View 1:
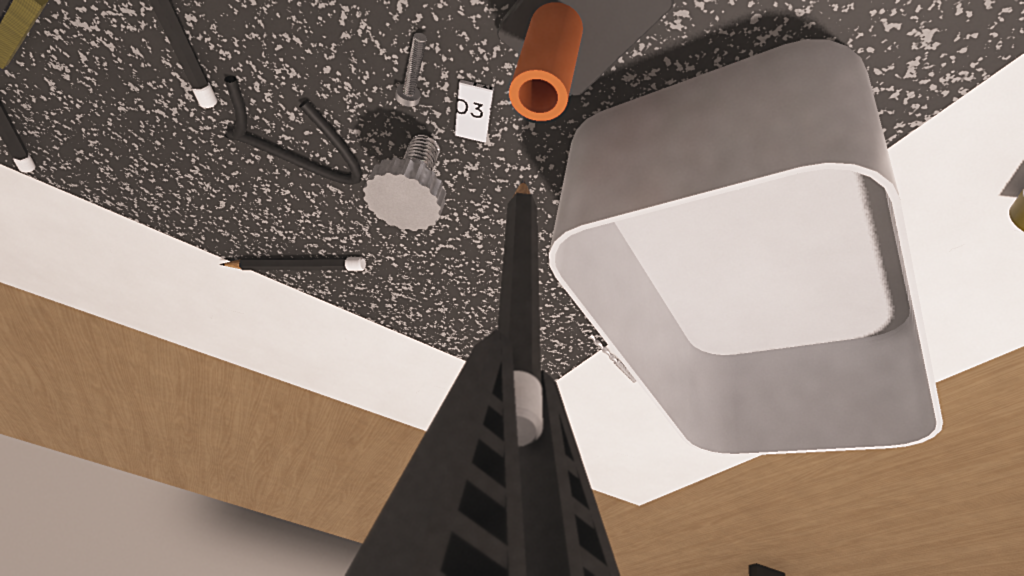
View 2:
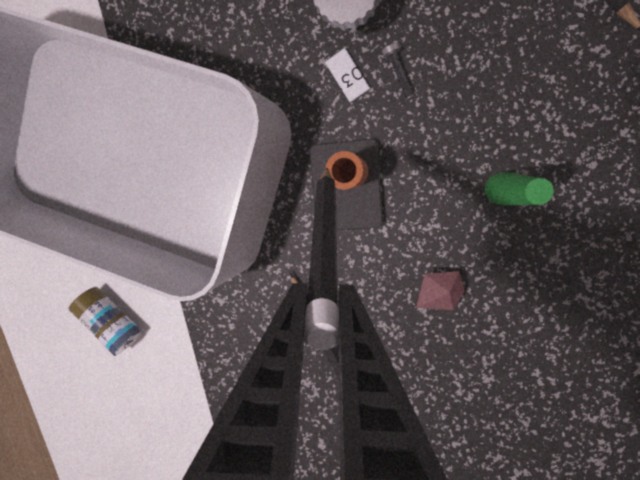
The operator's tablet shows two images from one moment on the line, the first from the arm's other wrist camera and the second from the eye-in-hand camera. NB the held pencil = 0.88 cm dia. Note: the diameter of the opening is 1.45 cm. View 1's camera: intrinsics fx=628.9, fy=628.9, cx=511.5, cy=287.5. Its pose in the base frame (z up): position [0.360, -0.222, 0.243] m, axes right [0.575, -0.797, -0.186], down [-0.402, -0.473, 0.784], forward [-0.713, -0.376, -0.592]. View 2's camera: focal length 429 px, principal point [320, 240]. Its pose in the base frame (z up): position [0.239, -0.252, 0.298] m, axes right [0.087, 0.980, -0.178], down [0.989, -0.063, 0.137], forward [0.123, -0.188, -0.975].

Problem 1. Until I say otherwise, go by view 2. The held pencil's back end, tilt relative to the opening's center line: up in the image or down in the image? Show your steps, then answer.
Leading end at [327, 168]
50 mm back along its center line: [325, 217]
If it were straight, that would be at [304, 164]
The difference has a component of 52.8 px down in the image
At about 2.75 px/mm, that's 52.8 / 2.75 = 19.2 mm
Its back end leans asin(19.2 / 50) = 23° that way, so its leading end points up in the image
So: down
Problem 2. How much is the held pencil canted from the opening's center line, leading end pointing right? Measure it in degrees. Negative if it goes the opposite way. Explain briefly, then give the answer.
Leading end at [327, 168]
50 mm back along its center line: [325, 217]
If it were straight, that would be at [304, 164]
The difference has a component of 18.6 px right
At about 2.69 px/mm, that's 18.6 / 2.69 = 6.9 mm
Its back end leans asin(6.9 / 50) = 8° that way, so its leading end points left
So: -8
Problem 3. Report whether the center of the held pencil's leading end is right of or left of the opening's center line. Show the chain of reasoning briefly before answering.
Leading end at [327, 168], opening at [343, 170]
Gap along the axis ≈ 42.4 mm
Pushed straight in, it lands at [339, 170]
Its miss has a component of 4.9 px left
Scale that way ≈ 1.75 px/mm
Offset = 4.9 / 1.75 = 2.8 mm
So: left
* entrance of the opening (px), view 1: [538, 96]
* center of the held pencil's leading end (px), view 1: [523, 181]
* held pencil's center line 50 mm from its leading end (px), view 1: [521, 252]
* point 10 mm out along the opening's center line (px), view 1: [533, 113]
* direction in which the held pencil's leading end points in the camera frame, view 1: [0.03, -0.51, 0.86]
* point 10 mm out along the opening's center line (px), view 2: [341, 170]
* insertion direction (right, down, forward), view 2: [0.18, -0.14, 0.97]
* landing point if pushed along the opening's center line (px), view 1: [543, 101]
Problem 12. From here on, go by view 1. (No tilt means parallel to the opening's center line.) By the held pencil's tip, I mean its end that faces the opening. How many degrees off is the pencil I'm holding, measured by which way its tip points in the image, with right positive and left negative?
-4°
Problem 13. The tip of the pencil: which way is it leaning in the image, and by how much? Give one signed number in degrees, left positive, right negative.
4°
